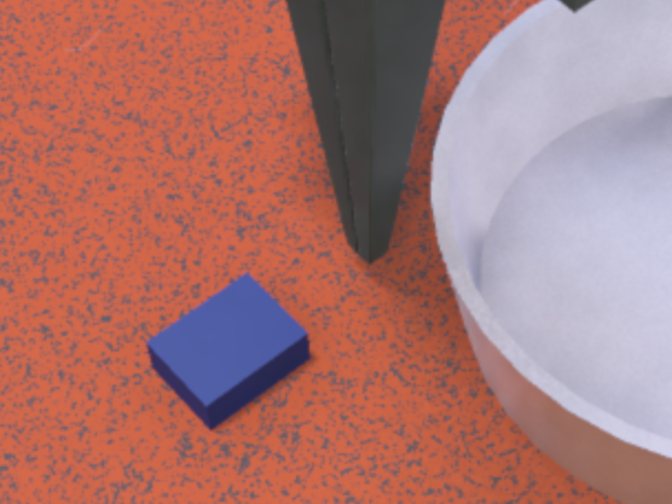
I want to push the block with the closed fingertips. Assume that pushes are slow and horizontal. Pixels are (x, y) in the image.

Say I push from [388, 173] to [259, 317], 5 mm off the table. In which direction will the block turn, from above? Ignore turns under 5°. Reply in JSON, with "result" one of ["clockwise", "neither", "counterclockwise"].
{"result": "neither"}
